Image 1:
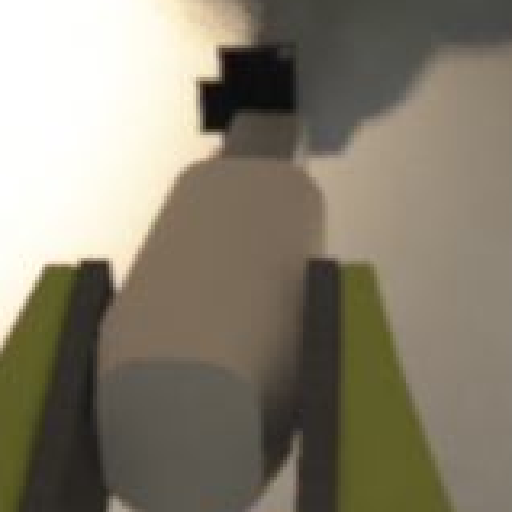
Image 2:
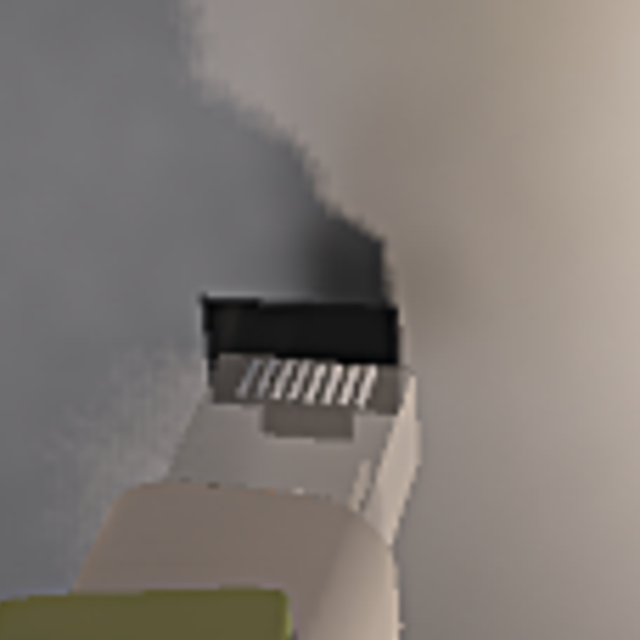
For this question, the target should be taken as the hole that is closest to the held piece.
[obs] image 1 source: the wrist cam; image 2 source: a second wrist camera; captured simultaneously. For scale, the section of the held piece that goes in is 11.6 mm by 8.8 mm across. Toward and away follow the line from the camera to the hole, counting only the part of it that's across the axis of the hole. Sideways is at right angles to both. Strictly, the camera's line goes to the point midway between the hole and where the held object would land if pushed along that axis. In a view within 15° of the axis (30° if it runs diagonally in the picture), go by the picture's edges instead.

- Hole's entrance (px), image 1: (258, 105)
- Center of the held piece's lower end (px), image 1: (274, 170)
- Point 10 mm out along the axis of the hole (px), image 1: (256, 149)
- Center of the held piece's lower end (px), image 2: (322, 403)
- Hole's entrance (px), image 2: (302, 356)
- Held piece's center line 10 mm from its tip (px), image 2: (279, 513)
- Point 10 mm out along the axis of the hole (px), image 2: (267, 438)
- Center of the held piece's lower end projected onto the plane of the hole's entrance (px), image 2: (348, 337)
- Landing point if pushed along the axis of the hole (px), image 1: (275, 133)
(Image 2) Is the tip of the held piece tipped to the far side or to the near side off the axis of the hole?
Near side
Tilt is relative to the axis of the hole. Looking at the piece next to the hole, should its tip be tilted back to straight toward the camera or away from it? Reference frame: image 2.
Its tip should be tilted back away from the camera.
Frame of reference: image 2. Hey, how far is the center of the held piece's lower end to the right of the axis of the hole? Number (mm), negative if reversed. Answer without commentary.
2.2
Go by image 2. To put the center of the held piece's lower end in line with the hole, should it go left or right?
Left
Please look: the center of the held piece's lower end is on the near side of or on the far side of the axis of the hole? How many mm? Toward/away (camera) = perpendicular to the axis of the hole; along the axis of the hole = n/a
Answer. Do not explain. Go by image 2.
Near side, 2.6 mm
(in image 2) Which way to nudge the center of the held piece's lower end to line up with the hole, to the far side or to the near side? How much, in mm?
Far side, 2.6 mm
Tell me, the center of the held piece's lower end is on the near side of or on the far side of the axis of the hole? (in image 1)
Far side
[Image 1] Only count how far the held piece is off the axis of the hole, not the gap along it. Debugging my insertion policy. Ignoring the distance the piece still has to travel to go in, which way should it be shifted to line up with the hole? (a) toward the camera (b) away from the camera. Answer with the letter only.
a
